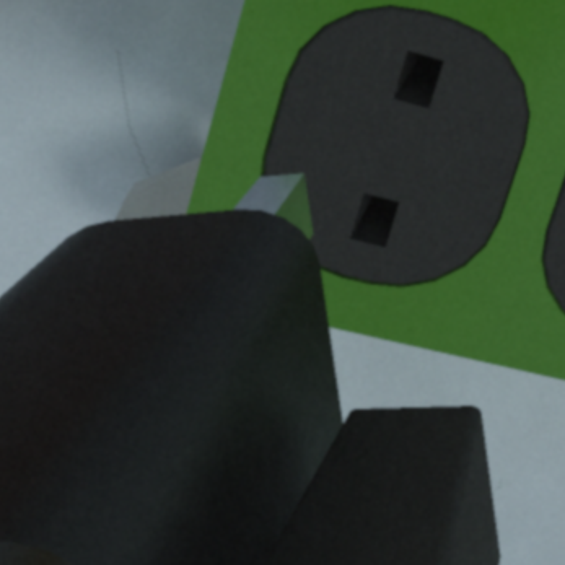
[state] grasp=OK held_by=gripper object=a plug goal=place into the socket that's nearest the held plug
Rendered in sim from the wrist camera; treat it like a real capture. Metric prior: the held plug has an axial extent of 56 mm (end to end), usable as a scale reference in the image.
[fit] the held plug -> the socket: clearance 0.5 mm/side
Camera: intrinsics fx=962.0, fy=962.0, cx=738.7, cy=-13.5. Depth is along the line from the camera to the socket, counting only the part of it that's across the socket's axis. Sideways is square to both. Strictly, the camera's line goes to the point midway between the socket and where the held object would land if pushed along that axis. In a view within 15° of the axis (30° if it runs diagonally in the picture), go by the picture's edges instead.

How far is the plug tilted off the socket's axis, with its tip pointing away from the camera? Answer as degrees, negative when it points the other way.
0.0
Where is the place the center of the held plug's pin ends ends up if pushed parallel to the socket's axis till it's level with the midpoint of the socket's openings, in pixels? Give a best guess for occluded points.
(392, 145)
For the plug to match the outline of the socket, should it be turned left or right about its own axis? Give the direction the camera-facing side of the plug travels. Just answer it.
Right
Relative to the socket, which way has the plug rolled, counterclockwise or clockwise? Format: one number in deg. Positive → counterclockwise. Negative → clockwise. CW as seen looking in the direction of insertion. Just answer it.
+21.8
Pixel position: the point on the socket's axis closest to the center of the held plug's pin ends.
(310, 313)
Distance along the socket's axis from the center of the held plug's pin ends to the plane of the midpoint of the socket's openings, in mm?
41.6 mm
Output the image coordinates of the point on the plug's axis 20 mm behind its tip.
(228, 444)
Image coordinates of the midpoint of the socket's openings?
(396, 151)
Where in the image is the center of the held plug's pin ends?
(304, 306)
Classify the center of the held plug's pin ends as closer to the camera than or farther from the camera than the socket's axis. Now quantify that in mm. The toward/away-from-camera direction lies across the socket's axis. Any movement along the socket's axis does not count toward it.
0.5 mm closer
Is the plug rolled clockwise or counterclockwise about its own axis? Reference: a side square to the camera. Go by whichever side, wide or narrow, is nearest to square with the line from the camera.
Counterclockwise
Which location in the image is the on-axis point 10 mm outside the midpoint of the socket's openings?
(380, 180)
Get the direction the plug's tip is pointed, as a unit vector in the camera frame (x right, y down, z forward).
[-0.14, -0.22, 0.97]
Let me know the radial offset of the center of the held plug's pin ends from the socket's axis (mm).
1.0
